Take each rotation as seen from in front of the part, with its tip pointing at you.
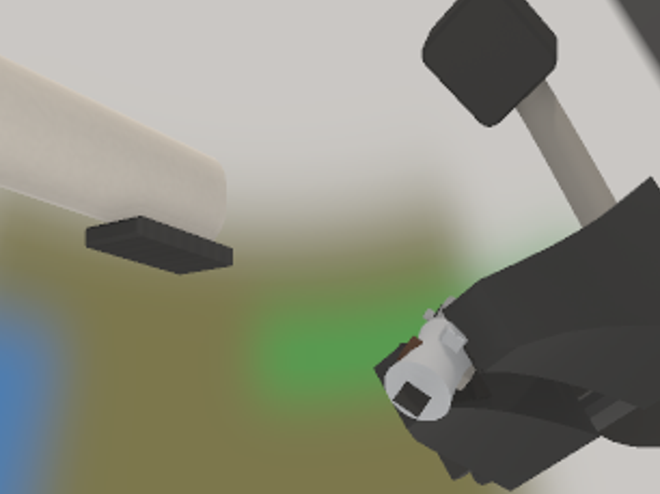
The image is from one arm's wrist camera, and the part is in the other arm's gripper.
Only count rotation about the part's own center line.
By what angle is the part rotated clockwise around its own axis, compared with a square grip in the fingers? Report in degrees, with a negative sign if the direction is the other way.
-15.3
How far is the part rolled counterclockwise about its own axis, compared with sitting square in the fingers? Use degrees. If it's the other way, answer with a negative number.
+15.3
